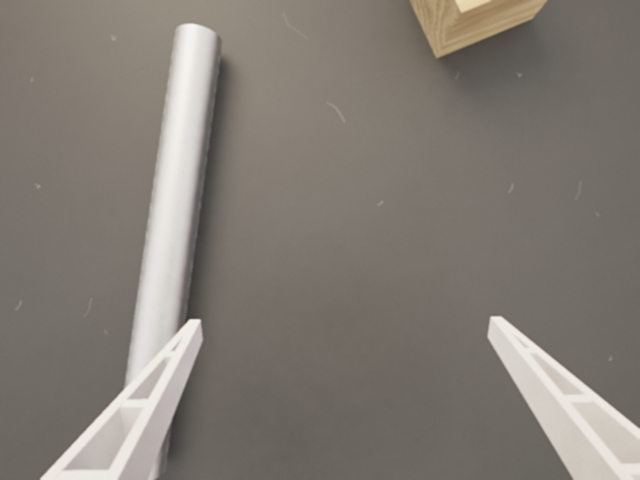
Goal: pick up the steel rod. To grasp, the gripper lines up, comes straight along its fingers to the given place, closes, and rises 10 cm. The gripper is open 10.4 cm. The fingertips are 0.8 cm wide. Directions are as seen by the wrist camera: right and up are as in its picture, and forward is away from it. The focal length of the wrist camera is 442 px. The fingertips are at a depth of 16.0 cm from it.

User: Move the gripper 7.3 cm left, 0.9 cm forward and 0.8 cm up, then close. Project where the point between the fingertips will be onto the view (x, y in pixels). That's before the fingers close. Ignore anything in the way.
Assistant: (152, 303)

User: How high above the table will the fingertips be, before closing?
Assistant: 2.9 cm

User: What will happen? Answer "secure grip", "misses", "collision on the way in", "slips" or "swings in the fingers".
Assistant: misses

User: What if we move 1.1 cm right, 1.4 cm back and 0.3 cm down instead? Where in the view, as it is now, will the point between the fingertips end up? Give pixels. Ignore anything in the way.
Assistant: (380, 345)

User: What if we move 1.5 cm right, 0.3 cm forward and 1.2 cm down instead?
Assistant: (384, 360)
